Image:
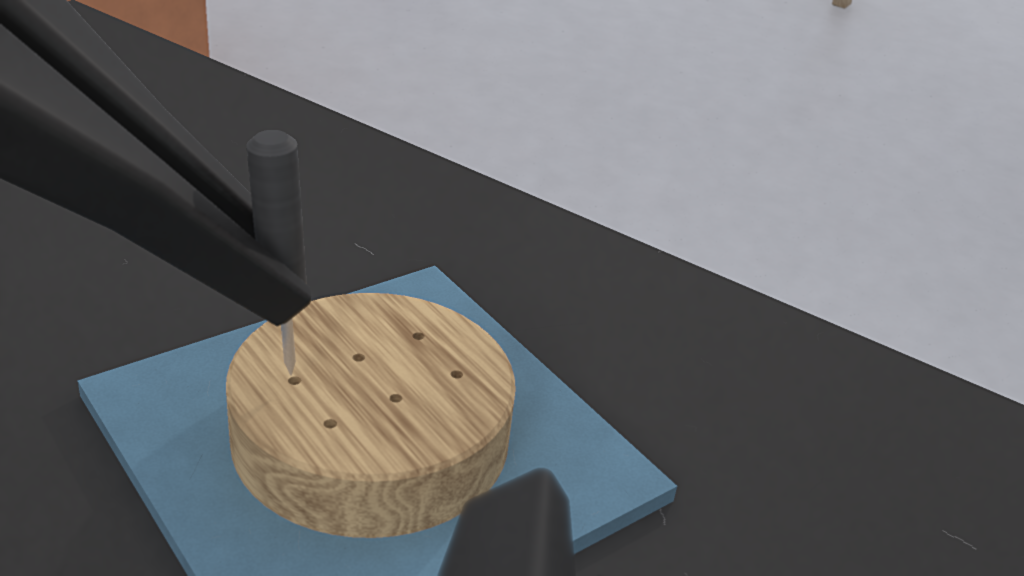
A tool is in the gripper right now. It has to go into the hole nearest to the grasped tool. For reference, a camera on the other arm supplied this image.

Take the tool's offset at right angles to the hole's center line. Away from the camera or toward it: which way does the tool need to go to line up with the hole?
away
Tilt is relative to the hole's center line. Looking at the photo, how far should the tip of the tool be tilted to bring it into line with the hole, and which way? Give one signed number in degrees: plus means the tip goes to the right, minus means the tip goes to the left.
-2°
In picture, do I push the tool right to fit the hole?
Yes
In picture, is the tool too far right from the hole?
No
